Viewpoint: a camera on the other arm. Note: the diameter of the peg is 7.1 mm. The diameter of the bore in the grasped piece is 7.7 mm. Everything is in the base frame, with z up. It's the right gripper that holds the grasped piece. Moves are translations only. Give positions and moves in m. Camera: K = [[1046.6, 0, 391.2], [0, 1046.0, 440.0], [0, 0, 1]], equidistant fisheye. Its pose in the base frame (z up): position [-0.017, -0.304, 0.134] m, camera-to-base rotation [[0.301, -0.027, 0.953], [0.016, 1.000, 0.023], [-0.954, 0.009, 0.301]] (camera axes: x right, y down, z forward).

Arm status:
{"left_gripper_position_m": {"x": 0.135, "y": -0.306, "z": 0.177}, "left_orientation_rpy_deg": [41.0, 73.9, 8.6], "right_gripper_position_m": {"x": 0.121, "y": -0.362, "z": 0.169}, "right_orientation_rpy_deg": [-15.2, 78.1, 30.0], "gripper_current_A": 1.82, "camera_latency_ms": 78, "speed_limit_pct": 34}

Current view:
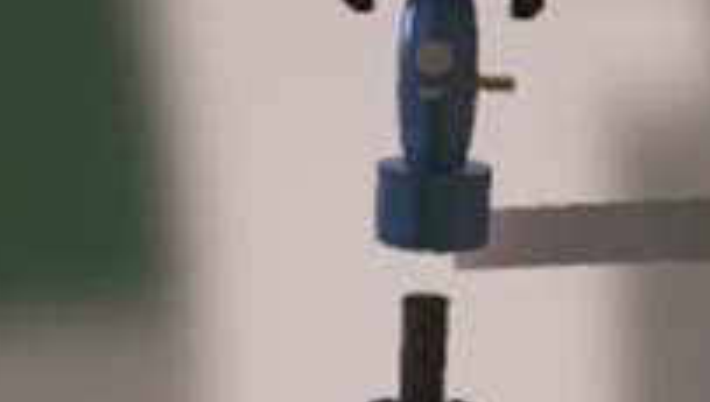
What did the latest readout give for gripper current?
1.82 A
